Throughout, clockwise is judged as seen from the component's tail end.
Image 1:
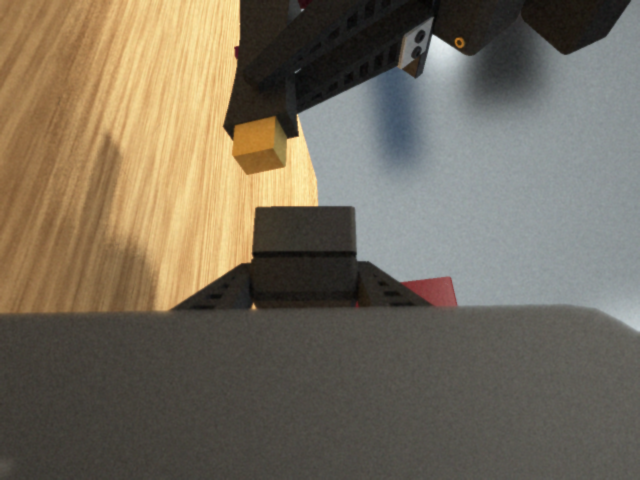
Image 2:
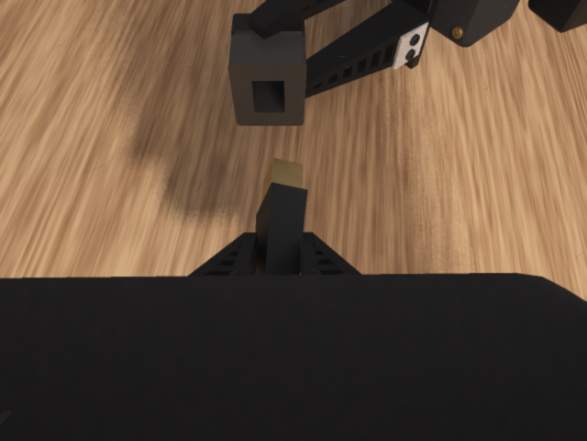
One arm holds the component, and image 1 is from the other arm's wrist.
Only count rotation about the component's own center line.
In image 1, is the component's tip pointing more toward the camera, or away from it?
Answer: toward
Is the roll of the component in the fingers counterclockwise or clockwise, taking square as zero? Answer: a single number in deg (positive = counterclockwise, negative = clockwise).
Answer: -16.1
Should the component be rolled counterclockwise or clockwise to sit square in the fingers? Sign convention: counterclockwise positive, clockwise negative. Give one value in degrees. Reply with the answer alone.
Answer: 16.1
